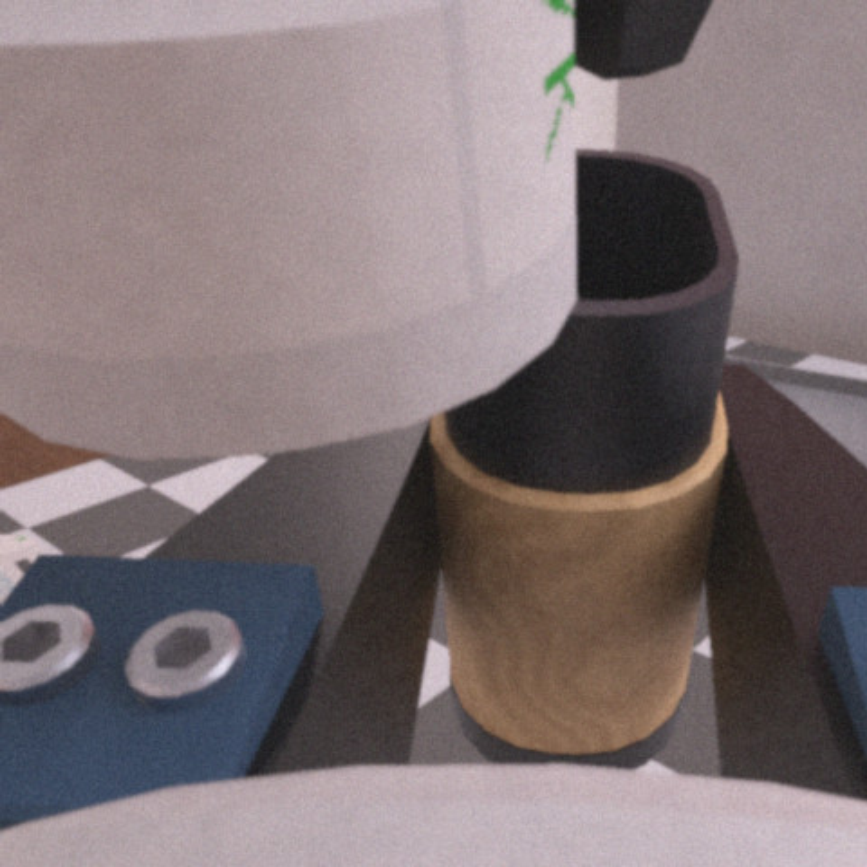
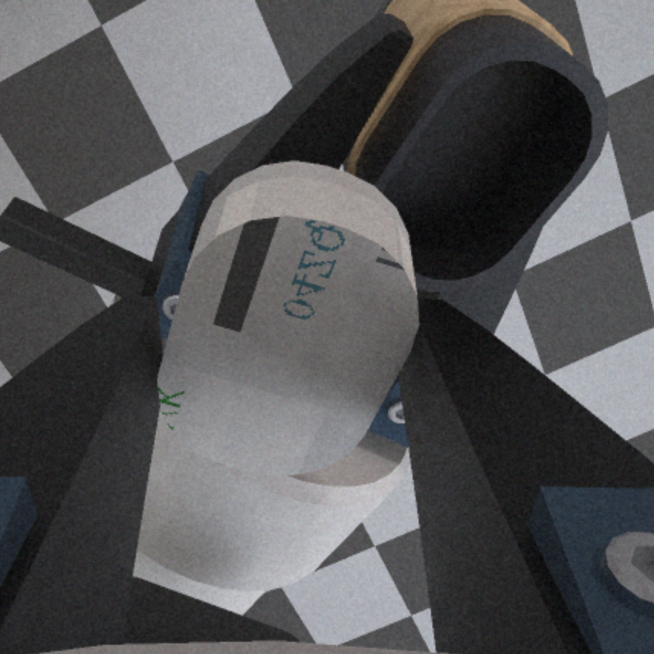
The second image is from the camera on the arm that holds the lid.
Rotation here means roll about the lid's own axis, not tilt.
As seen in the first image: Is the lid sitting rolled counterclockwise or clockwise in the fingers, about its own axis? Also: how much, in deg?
17° clockwise
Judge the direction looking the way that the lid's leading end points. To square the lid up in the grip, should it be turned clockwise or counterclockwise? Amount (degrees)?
17° counterclockwise
